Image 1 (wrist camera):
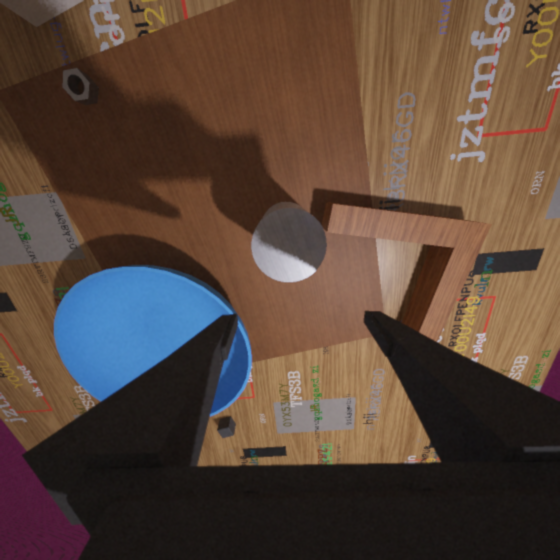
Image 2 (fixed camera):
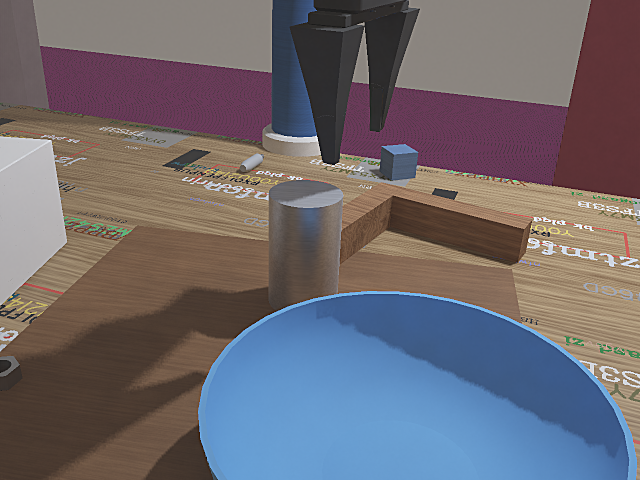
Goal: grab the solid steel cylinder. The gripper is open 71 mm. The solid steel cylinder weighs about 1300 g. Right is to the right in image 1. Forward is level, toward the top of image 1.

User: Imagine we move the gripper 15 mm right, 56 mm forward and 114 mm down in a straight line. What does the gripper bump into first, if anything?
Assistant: The solid steel cylinder
